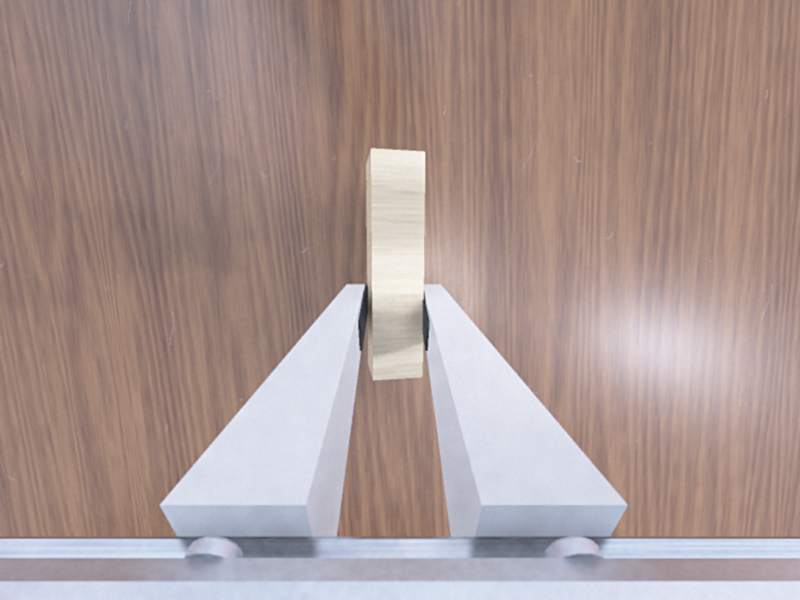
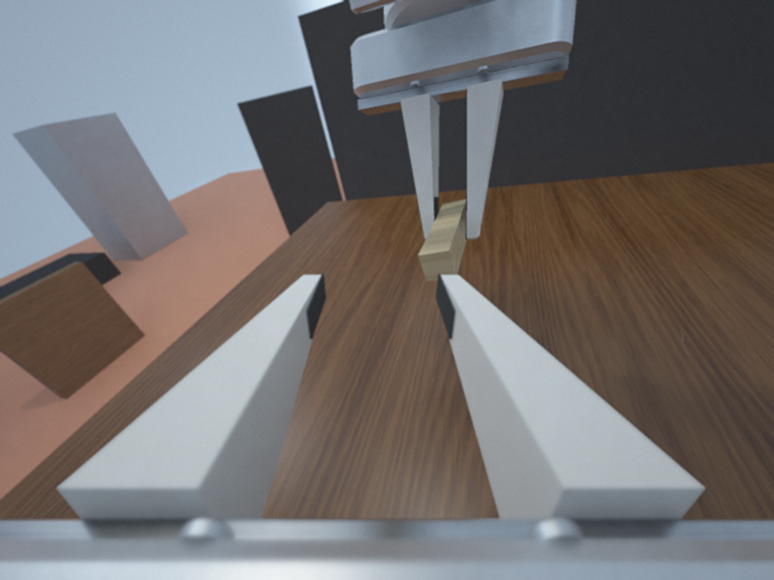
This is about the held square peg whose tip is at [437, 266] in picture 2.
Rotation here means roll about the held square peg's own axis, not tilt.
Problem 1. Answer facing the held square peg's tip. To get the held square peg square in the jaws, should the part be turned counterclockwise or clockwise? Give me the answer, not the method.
clockwise
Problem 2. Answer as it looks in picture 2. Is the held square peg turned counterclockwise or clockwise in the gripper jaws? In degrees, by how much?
10° counterclockwise
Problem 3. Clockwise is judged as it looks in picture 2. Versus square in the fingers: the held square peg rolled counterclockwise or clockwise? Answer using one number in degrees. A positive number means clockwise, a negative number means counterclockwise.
-10
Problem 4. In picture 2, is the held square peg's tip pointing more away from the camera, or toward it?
toward
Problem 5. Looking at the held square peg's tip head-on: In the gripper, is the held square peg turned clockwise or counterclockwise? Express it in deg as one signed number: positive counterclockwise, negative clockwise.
10
